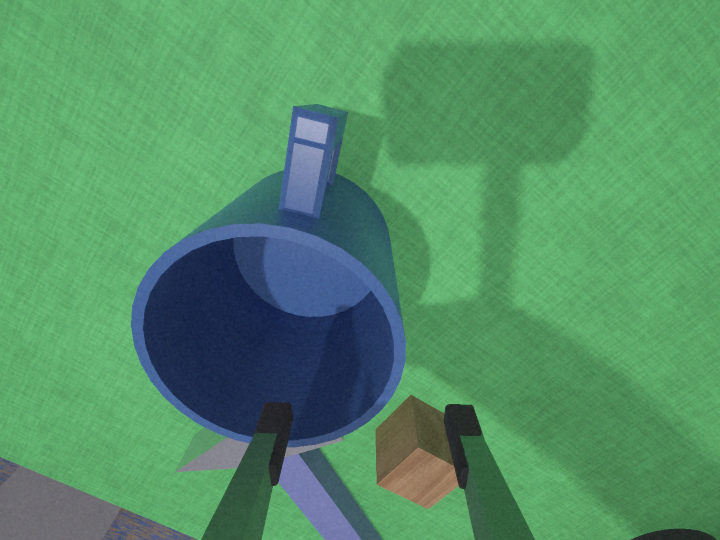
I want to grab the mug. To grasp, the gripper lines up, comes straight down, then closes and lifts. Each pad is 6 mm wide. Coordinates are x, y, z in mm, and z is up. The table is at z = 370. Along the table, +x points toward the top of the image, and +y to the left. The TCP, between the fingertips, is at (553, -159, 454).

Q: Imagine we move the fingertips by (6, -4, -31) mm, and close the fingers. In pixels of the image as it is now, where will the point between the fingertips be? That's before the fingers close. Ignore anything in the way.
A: (377, 341)

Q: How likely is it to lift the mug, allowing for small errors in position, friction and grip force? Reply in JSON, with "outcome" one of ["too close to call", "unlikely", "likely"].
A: {"outcome": "likely"}

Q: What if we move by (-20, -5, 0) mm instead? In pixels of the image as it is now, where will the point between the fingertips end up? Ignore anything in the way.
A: (382, 453)

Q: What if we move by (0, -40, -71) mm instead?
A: (448, 303)

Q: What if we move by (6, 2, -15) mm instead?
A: (363, 367)

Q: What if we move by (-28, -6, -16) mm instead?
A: (381, 431)
